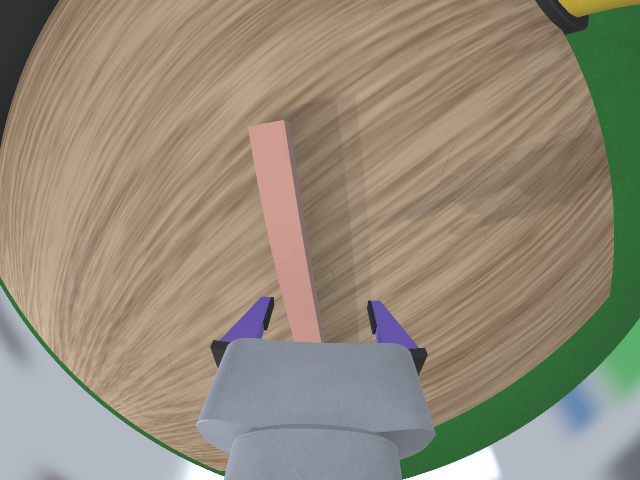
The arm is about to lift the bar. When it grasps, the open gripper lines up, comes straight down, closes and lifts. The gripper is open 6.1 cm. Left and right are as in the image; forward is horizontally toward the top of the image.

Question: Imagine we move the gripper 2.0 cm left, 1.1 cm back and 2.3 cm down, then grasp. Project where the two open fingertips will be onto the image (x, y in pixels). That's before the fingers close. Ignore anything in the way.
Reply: (255, 292) and (335, 297)

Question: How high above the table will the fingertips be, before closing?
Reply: 3.0 cm

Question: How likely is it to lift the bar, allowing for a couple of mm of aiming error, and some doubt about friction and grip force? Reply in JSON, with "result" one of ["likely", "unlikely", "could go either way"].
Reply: {"result": "unlikely"}

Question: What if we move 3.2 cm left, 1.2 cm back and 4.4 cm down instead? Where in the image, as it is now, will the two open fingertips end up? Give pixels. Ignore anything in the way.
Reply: (248, 279) and (320, 283)

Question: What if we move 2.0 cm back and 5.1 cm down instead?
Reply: (286, 284) and (357, 287)

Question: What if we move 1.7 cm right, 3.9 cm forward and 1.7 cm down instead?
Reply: (299, 236) and (393, 240)
